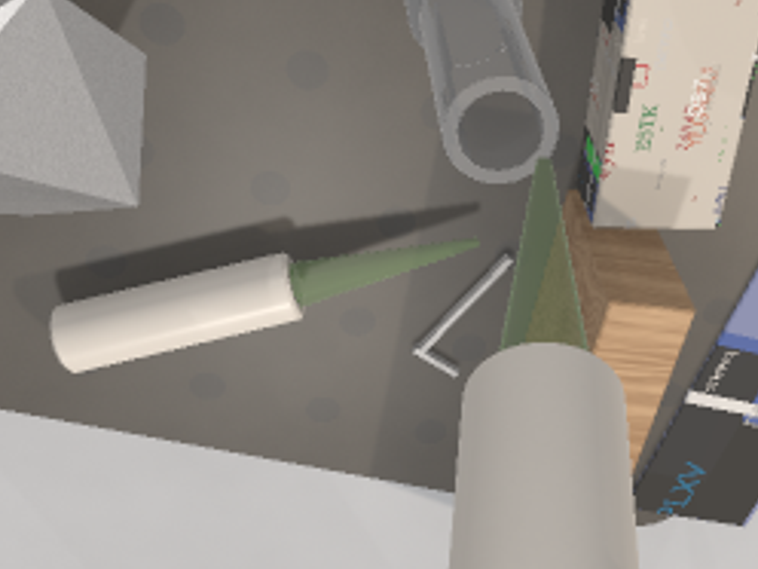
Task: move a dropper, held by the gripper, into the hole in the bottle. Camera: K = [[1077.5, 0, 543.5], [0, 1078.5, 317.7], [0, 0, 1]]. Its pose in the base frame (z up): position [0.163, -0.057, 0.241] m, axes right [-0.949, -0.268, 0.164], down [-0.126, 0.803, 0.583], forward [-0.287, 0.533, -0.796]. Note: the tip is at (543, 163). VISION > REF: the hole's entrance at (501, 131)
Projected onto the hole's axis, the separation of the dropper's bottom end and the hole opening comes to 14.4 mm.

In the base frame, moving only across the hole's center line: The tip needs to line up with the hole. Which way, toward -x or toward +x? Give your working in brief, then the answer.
Move to the right ≈ -4.7 mm, along [-0.86, -0.52, 0.00]
Move further from the camera ≈ 0.2 mm, along [-0.52, 0.86, 0.00]
x: -4.7 × -0.86 + 0.2 × -0.52 = 3.9 mm
Answer: +x

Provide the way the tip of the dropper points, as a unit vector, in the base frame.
[-0.14, -0.10, -0.98]

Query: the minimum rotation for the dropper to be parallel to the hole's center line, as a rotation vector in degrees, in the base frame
[6, -8, 0]

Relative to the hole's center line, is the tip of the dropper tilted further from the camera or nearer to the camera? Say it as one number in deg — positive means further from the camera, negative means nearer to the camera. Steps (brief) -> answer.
If it were straight, the dropper would be seen about 30° from end-on
It's seen about 31° from end-on
Its back end leans 31 - 30 = 1° further from the camera, so its tip points nearer to the camera
Answer: -1

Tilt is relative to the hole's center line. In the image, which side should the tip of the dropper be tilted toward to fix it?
Left

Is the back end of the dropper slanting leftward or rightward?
It slants leftward.

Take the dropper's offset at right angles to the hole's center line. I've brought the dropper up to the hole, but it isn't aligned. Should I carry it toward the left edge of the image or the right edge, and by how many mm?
The left edge, 4.7 mm
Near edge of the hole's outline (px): (488, 93)
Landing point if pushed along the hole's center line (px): (529, 121)
